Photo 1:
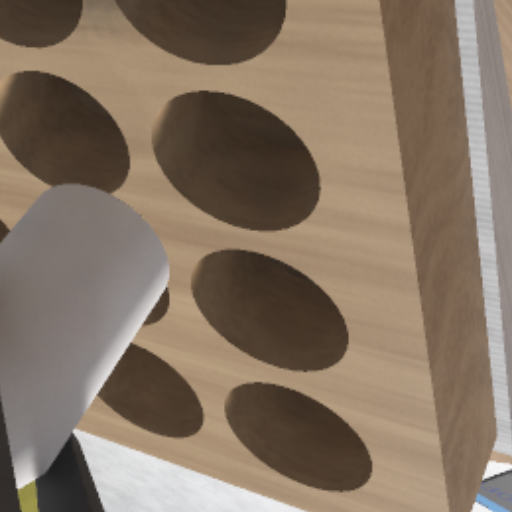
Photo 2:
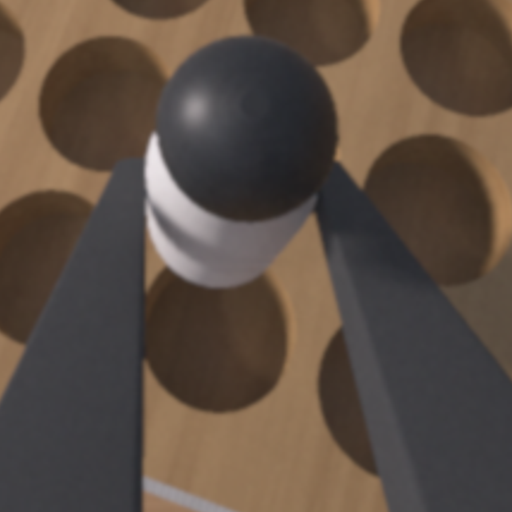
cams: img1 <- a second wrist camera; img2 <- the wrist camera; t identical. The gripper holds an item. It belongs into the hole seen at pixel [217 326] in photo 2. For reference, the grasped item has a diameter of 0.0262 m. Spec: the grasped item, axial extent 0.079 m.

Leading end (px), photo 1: [99, 244]
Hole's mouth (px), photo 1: [232, 163]
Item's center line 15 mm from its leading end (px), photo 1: [57, 301]
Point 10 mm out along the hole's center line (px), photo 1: [207, 200]
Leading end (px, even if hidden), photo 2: [218, 212]
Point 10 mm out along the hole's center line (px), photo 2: [217, 319]
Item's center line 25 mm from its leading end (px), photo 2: [226, 187]
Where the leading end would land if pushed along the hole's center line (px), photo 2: [217, 234]
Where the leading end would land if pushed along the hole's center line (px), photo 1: [152, 171]
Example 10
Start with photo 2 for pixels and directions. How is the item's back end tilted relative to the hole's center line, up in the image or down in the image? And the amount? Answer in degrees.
3° down
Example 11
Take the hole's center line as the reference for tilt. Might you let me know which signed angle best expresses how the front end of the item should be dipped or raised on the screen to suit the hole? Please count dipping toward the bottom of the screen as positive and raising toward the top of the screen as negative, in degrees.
+3°
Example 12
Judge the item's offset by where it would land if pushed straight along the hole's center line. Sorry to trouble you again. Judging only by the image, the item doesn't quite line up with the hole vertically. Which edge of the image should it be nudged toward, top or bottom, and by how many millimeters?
Bottom, 17 mm
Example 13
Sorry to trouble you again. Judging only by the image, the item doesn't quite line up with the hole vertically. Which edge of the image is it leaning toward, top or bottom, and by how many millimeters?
Top, 17 mm
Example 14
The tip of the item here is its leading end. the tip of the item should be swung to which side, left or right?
right
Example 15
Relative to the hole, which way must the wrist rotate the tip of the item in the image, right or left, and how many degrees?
Right, 2 degrees
